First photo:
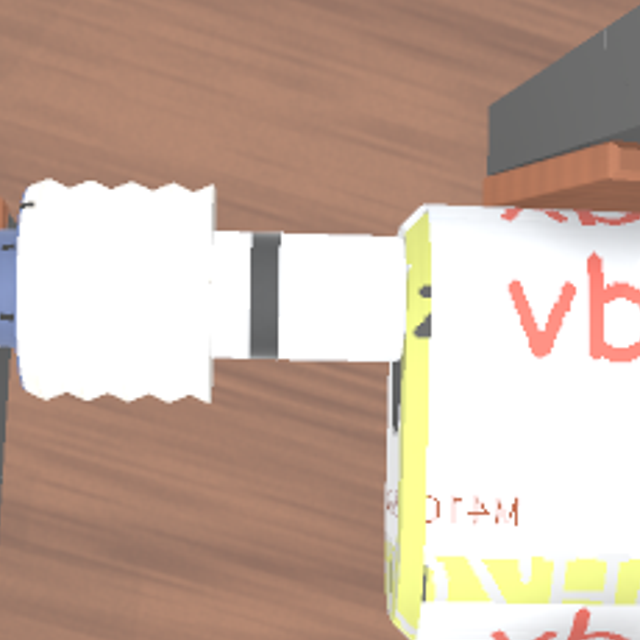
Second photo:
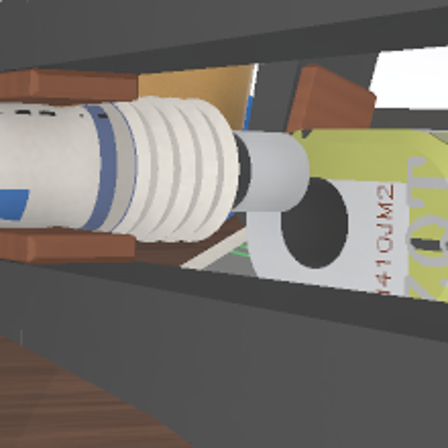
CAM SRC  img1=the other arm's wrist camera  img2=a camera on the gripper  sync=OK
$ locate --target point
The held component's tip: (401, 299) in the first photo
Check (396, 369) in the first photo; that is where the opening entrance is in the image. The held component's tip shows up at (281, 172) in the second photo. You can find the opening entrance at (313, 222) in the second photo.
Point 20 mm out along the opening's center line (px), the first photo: (92, 360)
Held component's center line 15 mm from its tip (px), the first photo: (163, 293)
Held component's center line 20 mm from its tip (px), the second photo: (122, 168)
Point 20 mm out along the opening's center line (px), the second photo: (151, 224)
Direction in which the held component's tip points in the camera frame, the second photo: [0.87, 0.03, 0.49]
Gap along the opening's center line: 0 mm
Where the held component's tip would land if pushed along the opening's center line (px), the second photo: (283, 172)
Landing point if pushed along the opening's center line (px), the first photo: (403, 299)

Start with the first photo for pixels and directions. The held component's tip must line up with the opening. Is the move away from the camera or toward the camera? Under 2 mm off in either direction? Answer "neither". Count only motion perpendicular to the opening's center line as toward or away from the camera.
Away

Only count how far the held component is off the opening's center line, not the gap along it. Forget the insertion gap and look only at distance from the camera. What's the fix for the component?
Move it away from the camera.

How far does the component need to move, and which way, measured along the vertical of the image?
5 mm toward the bottom

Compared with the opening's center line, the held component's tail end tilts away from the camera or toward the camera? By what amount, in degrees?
0°

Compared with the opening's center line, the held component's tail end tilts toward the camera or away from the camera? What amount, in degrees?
0°

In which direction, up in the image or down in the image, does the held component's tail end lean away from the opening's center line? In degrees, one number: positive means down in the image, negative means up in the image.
0
